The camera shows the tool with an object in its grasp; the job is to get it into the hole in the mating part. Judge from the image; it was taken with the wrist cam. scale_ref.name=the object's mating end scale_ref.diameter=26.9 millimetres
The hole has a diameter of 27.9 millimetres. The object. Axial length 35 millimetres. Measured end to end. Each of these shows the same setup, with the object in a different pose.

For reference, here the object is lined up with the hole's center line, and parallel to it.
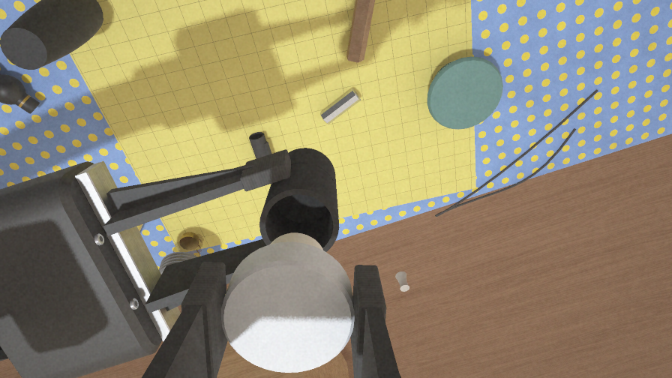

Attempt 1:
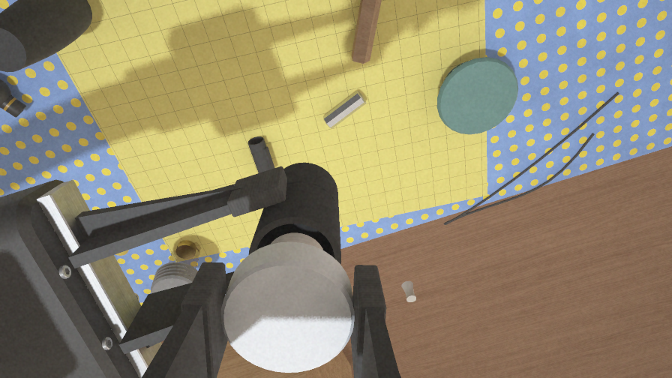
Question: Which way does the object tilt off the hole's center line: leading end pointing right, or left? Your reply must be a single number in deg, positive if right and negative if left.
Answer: -1
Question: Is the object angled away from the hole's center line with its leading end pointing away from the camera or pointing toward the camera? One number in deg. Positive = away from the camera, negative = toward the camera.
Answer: 0
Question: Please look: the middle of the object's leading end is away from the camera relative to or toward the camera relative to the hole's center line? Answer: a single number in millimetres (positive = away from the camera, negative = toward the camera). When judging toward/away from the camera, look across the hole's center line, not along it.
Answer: 0
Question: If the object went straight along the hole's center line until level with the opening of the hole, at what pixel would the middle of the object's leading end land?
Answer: x=295, y=259
